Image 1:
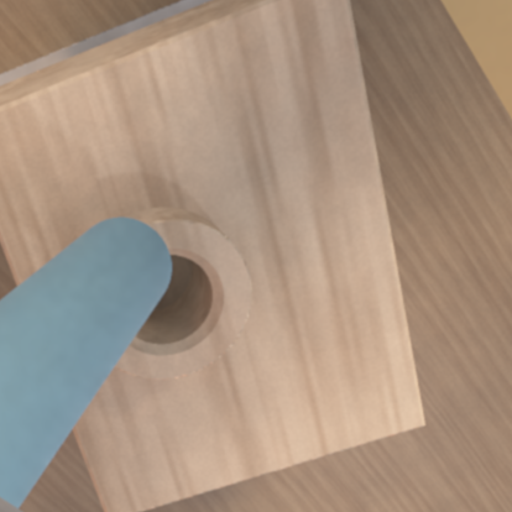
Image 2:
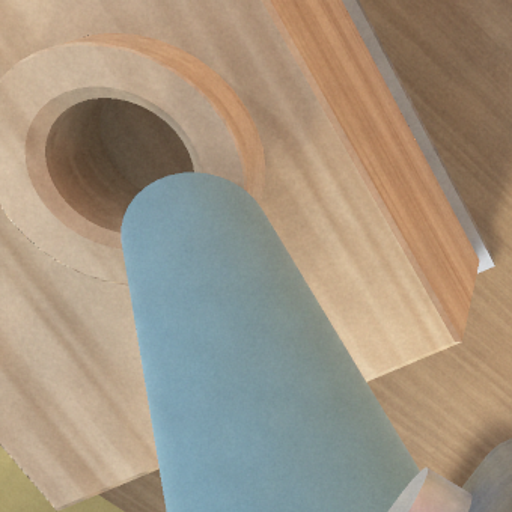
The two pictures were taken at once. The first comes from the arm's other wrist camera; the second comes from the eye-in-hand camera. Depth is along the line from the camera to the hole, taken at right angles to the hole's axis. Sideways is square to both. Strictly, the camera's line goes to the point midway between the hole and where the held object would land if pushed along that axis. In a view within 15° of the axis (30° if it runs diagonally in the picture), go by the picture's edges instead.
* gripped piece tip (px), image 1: (121, 266)
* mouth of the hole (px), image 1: (166, 303)
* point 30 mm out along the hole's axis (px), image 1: (196, 356)
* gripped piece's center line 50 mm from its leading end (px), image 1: (48, 346)
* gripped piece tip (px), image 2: (198, 239)
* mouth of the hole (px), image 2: (116, 171)
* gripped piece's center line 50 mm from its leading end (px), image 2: (242, 353)
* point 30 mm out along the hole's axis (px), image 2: (28, 225)
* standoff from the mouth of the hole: 5.0 mm
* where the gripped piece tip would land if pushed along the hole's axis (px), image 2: (208, 230)
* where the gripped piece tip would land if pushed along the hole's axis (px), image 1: (118, 260)

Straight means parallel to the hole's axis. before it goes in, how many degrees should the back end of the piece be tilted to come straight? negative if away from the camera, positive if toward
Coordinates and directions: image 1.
-12°

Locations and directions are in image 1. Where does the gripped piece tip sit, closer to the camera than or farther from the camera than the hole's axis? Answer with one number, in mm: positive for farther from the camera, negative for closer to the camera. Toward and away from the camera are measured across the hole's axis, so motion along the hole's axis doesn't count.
-14.5

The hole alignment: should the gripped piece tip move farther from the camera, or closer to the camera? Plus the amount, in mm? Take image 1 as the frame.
farther, 14.5 mm

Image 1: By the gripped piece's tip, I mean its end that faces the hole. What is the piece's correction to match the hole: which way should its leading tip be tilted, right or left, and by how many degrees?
Left, 18 degrees

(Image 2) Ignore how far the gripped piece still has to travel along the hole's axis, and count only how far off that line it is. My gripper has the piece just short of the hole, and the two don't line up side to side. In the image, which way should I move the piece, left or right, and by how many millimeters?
Left, 11.5 mm
